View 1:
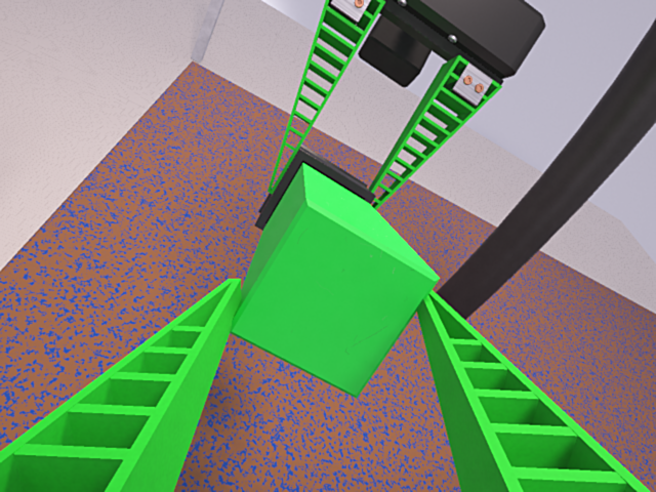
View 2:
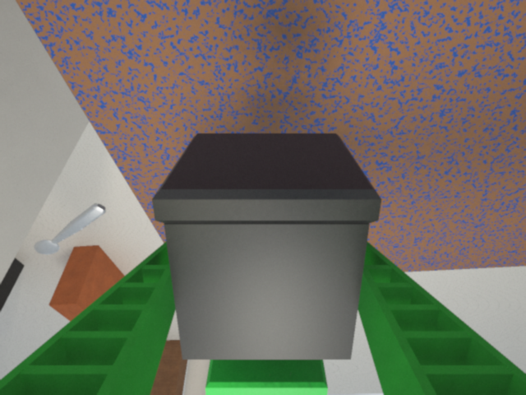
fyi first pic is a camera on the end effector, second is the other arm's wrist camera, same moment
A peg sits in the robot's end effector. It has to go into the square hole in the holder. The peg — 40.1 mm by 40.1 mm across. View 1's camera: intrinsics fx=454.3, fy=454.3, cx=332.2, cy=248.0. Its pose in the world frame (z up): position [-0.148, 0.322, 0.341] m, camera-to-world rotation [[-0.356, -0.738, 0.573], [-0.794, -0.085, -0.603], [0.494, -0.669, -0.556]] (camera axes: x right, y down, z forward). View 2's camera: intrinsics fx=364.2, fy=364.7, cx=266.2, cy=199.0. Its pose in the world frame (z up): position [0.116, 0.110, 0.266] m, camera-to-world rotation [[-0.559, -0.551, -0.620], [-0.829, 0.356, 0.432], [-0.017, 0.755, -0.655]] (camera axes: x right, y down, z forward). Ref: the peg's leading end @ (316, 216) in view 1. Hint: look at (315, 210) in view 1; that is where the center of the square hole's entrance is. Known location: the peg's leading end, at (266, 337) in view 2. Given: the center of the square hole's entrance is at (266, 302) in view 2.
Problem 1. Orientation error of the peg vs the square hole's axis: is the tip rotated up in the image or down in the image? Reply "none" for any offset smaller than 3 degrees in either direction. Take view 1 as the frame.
none
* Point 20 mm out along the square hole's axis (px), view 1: (316, 217)
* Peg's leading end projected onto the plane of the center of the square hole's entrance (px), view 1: (315, 210)
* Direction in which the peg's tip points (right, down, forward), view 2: [0.00, -0.90, -0.43]
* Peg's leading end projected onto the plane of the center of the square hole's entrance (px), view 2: (266, 302)
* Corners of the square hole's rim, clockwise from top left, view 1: (302, 160), (365, 198), (327, 258), (265, 223)
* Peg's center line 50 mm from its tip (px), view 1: (320, 238)
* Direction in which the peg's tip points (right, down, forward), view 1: [-0.07, -0.25, 0.97]
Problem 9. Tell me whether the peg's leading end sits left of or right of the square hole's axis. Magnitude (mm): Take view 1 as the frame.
Left, 0.1 mm
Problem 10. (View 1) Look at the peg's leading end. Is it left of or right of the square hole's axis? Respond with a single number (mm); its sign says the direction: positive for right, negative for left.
-0.1
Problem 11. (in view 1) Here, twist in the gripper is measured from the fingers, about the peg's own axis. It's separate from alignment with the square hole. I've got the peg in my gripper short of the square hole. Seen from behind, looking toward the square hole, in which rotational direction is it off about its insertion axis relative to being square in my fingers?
Clockwise
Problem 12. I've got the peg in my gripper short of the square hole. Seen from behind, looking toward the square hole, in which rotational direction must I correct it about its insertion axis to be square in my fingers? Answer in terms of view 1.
Counter-clockwise
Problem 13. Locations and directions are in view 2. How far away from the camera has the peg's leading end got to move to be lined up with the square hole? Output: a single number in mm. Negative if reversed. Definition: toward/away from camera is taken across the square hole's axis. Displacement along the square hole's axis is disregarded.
0.0
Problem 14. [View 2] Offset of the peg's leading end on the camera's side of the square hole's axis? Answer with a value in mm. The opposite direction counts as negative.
0.0
